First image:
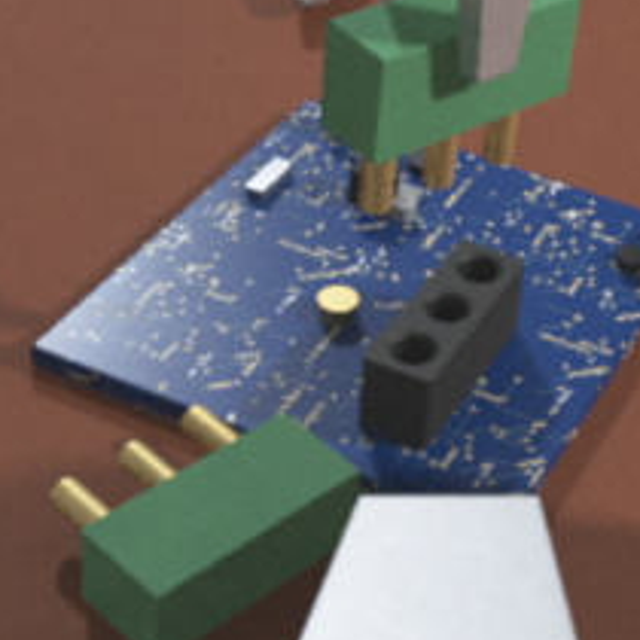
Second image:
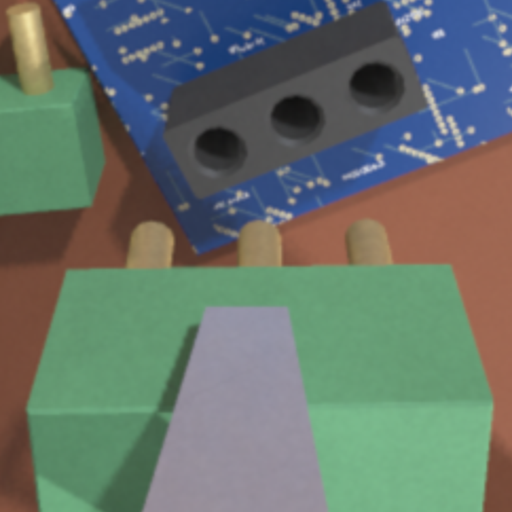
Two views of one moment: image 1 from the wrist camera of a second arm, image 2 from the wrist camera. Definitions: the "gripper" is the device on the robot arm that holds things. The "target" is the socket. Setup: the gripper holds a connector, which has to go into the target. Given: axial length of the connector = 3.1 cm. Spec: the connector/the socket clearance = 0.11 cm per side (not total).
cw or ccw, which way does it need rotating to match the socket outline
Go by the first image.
ccw
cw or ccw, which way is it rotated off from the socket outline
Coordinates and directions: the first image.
cw
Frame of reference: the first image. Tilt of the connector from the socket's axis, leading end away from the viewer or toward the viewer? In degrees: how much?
1 degree away
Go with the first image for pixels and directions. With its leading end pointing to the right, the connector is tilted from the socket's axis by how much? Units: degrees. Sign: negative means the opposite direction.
-1
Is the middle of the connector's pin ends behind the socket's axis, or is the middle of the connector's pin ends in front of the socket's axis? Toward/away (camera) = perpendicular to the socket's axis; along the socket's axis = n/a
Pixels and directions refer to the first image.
In front
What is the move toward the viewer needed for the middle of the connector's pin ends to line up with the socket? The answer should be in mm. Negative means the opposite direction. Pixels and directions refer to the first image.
-3.8
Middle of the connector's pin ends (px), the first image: (437, 180)
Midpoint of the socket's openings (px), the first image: (447, 306)
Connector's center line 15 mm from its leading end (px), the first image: (447, 97)
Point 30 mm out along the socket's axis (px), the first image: (461, 150)
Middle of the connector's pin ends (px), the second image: (259, 238)
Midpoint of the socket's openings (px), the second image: (295, 120)
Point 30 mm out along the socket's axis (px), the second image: (304, 251)
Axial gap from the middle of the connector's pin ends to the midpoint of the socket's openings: 26.6 mm
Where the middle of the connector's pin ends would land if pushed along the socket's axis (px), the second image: (259, 124)
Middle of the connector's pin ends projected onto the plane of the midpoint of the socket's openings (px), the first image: (425, 319)
